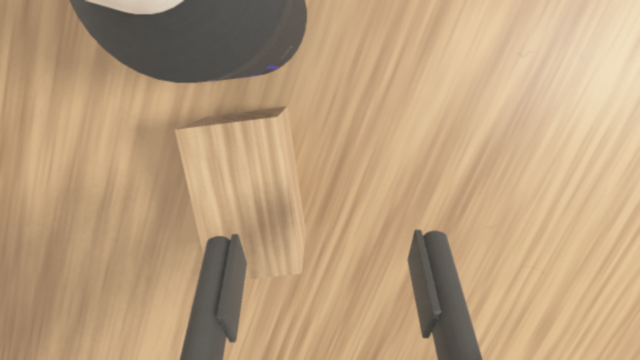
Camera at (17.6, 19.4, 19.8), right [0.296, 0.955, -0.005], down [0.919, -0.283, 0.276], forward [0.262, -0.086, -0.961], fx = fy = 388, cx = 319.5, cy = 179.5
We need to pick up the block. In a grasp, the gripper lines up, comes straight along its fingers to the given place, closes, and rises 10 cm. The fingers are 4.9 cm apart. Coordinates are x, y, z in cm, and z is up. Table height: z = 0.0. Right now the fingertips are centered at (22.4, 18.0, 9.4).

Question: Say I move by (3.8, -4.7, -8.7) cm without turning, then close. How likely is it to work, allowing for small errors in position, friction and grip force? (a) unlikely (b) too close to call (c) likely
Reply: a
